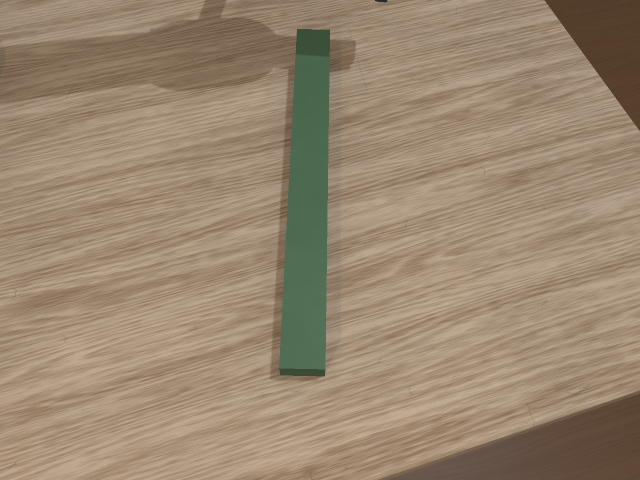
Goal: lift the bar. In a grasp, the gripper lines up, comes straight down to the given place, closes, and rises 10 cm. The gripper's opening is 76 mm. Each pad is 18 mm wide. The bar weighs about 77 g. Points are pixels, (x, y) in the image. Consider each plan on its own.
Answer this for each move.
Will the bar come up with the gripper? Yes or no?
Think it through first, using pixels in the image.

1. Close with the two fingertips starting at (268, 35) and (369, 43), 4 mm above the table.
Way in: clear.
The fingers overlap it by 9 mm from their tips.
Width at the pads: 24 mm
Once gripped, the pads press on it head-on.
Weight: about 77 g
Center of mass: (308, 176), 125 mm horizontally from the middle of where it's gripped
The pads can hold that.
Answer: Yes

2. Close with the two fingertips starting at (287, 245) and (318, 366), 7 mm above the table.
Way in: a finger hits the bar at (301, 236).
Answer: No
